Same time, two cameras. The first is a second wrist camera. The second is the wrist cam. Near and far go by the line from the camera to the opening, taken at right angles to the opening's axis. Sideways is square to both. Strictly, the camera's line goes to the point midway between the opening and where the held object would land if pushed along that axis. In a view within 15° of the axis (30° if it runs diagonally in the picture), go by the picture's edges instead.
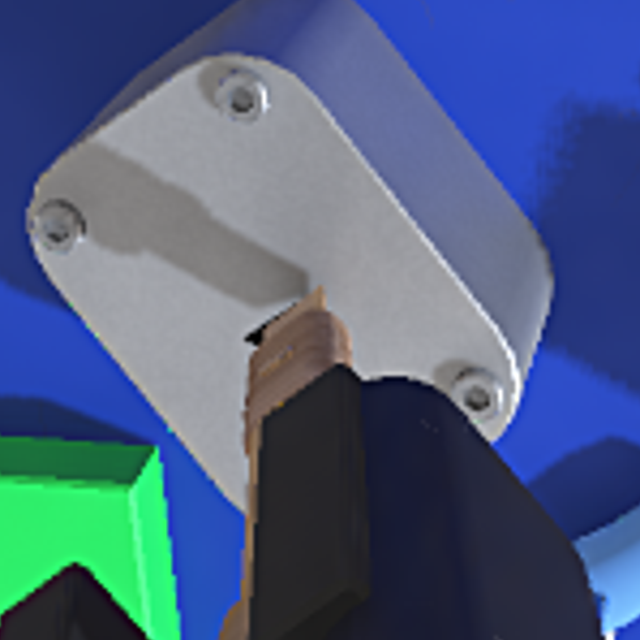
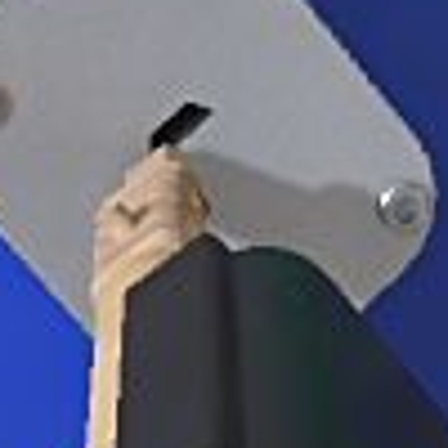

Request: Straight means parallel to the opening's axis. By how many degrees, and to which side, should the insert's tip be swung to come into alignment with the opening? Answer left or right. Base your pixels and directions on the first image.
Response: 10 degrees, right

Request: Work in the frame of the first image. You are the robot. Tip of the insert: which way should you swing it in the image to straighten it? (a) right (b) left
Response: a

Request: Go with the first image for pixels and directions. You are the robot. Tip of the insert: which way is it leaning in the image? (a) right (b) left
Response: b

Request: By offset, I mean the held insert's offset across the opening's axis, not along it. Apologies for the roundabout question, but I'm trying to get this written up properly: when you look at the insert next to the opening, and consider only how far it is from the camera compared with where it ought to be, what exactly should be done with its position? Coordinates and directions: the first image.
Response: Move it farther from the camera

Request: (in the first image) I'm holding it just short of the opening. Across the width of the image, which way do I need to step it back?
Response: To the left.

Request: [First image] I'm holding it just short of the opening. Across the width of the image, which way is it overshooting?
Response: To the right.

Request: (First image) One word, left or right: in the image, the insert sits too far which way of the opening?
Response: right

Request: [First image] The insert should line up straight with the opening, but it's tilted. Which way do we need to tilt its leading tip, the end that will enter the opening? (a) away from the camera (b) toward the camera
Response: b

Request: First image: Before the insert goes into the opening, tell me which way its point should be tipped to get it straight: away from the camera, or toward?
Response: Toward
